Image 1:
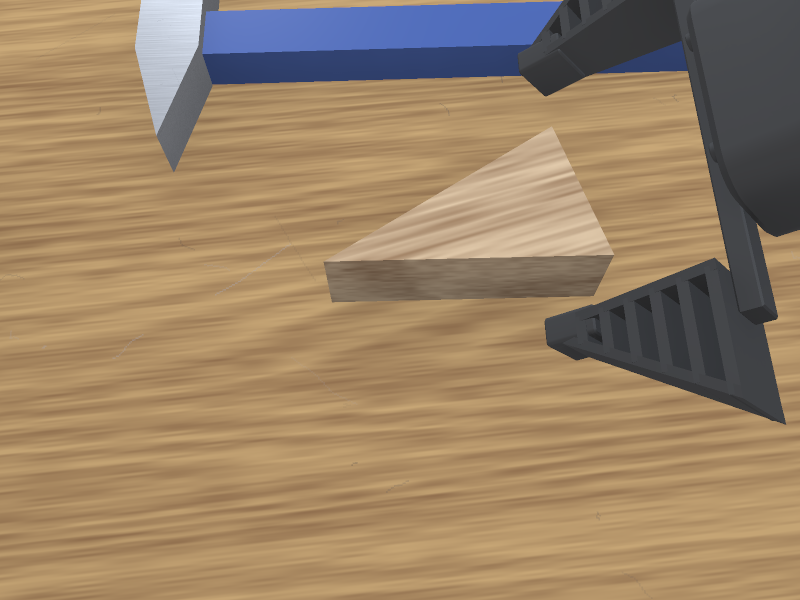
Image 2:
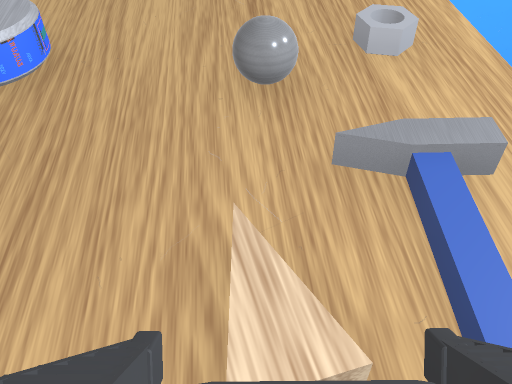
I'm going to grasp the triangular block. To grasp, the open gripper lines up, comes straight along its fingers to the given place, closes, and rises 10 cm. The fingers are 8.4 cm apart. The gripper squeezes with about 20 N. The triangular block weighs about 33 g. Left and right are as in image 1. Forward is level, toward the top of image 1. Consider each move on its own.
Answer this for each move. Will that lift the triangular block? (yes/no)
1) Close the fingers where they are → yes
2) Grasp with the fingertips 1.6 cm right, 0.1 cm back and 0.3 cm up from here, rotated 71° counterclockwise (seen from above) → no
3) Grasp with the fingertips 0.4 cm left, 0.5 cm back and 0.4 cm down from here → yes
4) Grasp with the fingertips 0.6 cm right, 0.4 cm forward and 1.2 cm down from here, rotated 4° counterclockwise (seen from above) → yes
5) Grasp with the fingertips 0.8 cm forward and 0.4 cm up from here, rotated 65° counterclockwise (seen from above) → no
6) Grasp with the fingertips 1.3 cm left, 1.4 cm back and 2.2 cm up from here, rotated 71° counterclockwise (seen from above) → no
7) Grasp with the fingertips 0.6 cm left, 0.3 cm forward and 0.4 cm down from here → yes
